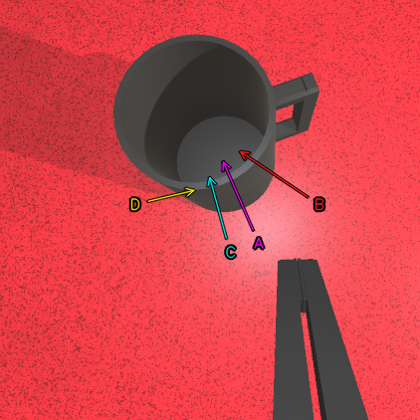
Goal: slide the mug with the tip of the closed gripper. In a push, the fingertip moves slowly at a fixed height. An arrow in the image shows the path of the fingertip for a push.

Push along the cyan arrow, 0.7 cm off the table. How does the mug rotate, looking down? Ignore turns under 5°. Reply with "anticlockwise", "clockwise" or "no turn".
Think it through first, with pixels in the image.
The push goes from [226, 238] to [209, 177].
In the image, it goes mostly up.
The center of mass is at [223, 143]. Projected to the push's height, it's at [230, 157].
The push's line passes left of the center of mass.
Pushing up, left of the center of mass, turns it clockwise.
Answer: clockwise
